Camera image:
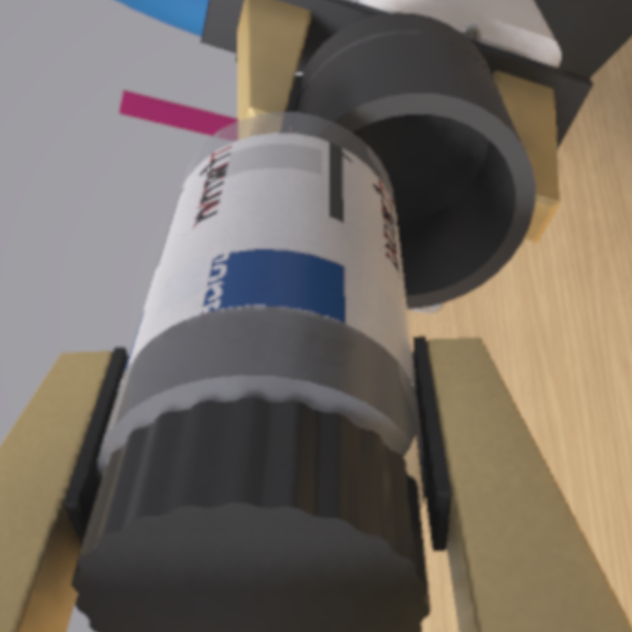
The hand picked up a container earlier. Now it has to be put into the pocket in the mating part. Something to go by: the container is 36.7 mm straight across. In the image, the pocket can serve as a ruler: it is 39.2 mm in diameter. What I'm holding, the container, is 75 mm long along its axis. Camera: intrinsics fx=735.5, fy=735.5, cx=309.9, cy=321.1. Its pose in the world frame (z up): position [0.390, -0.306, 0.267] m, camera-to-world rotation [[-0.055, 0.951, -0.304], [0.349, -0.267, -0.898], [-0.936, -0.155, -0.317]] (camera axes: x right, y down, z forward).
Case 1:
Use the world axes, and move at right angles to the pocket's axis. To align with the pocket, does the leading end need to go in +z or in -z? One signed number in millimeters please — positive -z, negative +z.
22
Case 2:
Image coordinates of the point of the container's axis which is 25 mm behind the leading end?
(280, 294)
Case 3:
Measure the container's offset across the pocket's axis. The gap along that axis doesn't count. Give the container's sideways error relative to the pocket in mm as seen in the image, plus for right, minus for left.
-22 mm
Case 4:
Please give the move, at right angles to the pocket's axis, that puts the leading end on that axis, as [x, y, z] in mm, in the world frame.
[2.0, 3.7, -22.5]
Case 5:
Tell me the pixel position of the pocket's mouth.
(409, 213)
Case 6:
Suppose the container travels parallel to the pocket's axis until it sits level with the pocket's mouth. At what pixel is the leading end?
(289, 186)
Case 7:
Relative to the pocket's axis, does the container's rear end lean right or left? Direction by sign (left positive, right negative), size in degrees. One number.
0
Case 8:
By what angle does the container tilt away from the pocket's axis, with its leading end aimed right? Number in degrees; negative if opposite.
0
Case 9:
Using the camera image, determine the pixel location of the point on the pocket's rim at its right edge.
(515, 207)
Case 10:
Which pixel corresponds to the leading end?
(288, 205)
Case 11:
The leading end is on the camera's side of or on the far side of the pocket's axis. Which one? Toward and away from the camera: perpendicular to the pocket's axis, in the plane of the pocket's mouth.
camera's side
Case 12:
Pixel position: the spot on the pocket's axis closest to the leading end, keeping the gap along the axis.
(412, 233)
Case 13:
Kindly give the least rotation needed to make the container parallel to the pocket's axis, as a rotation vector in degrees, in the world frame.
[0, 0, 1]
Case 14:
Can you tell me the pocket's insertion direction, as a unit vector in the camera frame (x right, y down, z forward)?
[0.02, -0.64, 0.77]
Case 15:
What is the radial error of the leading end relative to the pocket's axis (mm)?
23
